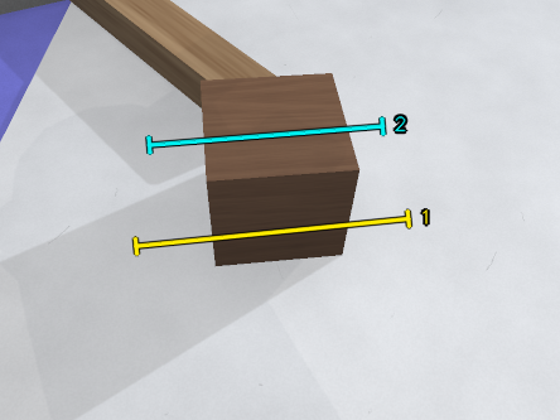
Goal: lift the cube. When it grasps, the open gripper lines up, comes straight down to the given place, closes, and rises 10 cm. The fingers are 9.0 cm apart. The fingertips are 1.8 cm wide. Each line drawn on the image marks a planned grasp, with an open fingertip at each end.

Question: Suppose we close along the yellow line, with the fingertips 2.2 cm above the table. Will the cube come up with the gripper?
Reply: Yes
